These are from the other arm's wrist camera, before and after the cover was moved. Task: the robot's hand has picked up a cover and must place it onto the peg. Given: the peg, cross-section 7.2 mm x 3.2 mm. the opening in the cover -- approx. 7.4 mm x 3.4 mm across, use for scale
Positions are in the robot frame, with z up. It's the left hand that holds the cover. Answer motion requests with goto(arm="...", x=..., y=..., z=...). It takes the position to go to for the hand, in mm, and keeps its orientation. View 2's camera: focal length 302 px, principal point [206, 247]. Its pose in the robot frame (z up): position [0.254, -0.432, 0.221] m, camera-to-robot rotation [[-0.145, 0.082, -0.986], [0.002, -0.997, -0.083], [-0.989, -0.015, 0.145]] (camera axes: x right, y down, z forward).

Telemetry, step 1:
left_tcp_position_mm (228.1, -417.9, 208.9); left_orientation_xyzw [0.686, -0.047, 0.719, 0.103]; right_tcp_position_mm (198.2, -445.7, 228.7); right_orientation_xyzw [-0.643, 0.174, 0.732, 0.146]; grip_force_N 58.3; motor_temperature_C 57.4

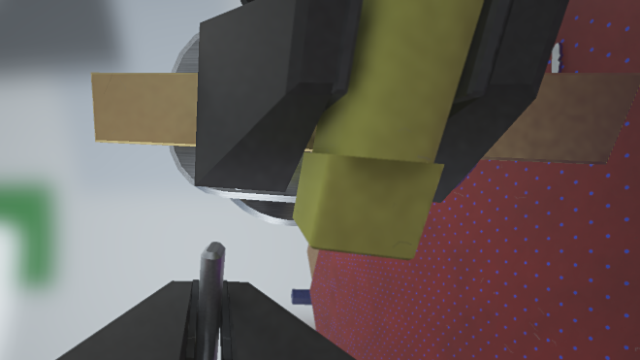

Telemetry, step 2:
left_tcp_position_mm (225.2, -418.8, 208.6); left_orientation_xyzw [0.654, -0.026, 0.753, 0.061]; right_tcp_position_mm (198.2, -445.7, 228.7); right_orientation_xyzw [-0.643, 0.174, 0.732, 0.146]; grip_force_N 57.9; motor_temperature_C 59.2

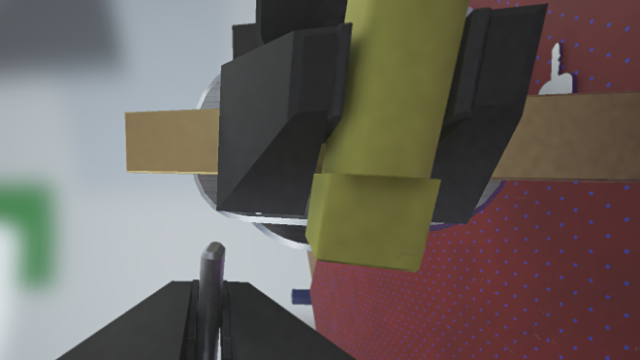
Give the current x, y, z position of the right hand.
(198.2, -445.7, 228.7)
